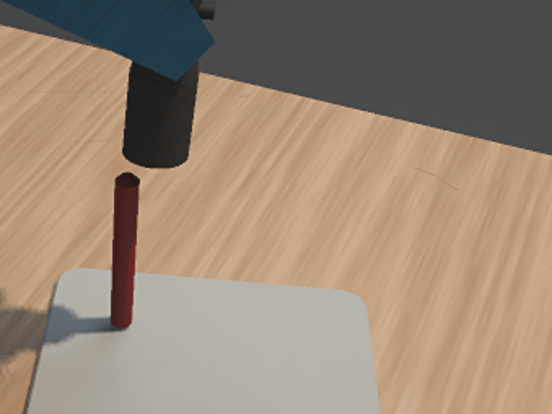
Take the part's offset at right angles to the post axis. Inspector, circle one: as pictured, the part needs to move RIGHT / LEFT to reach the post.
Left
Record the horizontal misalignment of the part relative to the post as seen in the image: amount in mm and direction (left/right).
6.1 mm right
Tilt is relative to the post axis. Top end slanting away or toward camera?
away
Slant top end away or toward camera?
toward
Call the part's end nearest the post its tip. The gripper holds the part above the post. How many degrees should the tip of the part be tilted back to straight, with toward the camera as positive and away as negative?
-8°
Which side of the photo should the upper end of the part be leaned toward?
The left.
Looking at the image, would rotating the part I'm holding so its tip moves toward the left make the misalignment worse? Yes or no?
Yes
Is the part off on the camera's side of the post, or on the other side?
the other side
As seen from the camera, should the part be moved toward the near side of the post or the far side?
near
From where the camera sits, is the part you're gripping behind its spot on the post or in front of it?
Behind
